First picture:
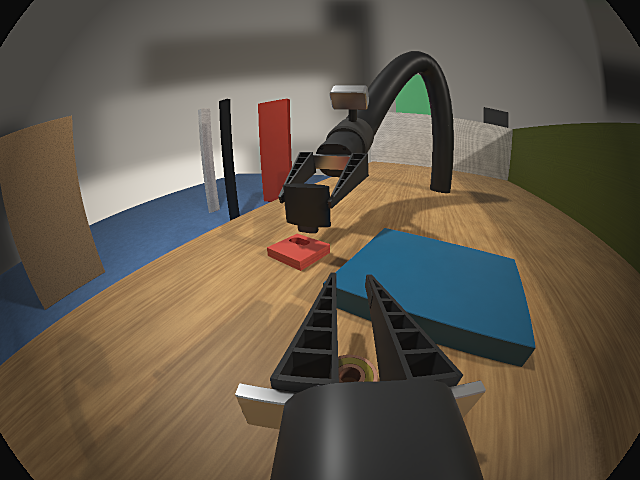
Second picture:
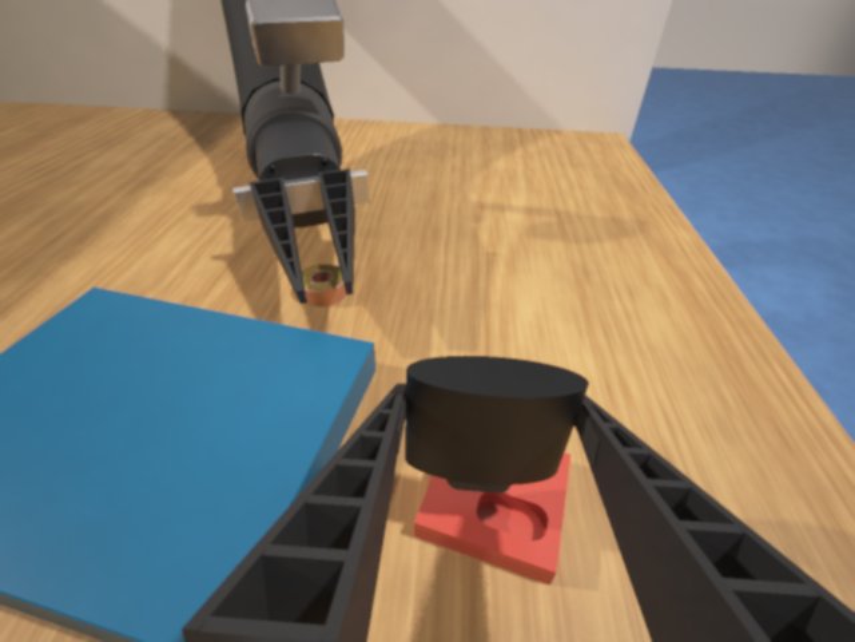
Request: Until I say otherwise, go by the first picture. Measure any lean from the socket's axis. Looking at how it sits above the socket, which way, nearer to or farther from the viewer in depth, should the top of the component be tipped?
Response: Away from the viewer

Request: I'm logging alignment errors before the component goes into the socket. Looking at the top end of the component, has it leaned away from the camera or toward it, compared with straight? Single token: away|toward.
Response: toward

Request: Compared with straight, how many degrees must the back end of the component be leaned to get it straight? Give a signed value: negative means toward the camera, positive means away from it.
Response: +2°

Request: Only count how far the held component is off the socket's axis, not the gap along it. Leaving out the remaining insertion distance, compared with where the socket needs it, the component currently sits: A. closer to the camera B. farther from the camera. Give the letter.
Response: A

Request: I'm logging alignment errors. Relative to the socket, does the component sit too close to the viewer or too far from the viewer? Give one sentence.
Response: It sits too close to the viewer.

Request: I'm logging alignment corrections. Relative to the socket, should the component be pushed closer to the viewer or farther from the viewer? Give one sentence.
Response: It should be pushed farther from the viewer.

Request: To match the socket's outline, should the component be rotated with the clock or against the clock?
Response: with

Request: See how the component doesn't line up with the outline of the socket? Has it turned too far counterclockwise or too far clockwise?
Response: counterclockwise

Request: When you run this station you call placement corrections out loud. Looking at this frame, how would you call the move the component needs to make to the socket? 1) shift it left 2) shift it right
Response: 1

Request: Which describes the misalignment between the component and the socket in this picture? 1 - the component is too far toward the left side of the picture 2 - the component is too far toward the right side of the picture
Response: 2

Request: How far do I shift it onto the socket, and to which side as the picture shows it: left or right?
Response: 12 mm to the left

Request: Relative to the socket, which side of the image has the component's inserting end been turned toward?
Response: Right

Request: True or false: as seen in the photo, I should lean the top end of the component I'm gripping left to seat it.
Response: False
